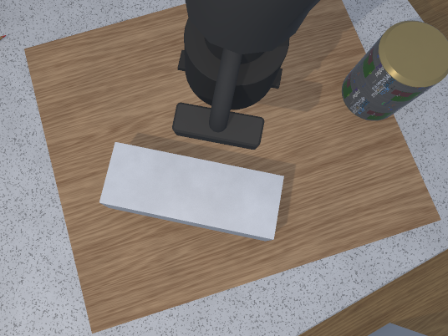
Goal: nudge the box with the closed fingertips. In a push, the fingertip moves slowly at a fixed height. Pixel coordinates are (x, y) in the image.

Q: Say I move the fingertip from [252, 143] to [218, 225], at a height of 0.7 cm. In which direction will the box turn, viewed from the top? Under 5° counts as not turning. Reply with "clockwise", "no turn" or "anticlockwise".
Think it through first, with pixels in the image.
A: In the image, it goes mostly down.
The center of mass is at [192, 192].
The push's line passes right of the center of mass.
Pushing down, right of the center of mass, turns it clockwise.
Answer: clockwise
